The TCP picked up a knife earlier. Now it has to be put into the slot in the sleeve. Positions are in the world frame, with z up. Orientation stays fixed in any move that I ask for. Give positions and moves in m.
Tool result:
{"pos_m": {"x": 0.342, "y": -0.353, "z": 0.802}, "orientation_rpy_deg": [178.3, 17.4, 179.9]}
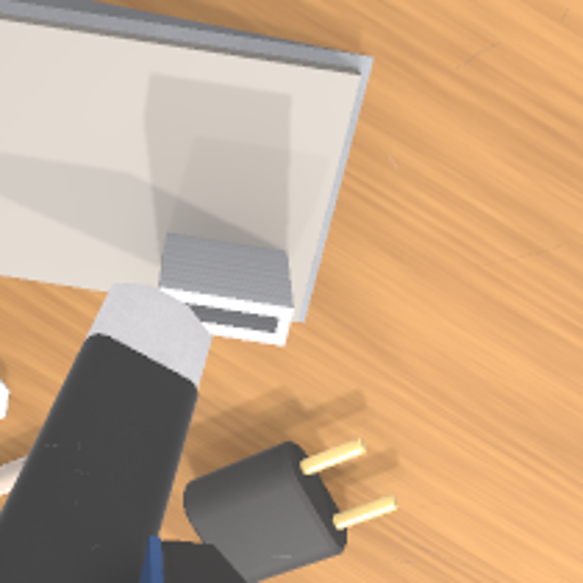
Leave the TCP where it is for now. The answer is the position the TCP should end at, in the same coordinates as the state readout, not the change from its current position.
{"x": 0.342, "y": -0.353, "z": 0.802}
